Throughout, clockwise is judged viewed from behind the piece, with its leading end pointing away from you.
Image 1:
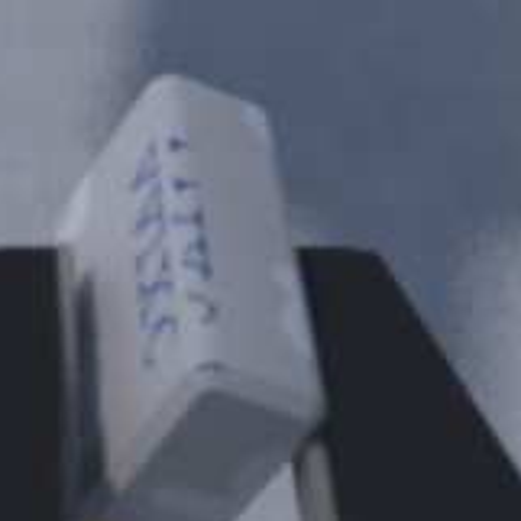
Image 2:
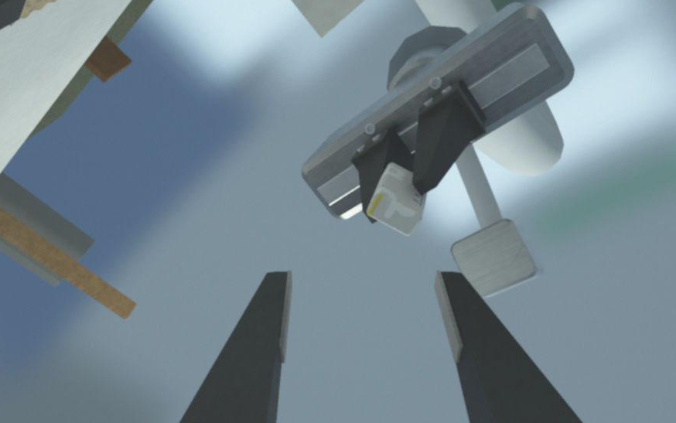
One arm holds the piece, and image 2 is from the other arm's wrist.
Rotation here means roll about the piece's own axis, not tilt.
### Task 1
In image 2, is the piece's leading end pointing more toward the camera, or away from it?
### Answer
toward
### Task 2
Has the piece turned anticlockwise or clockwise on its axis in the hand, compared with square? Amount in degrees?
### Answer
clockwise, 27°
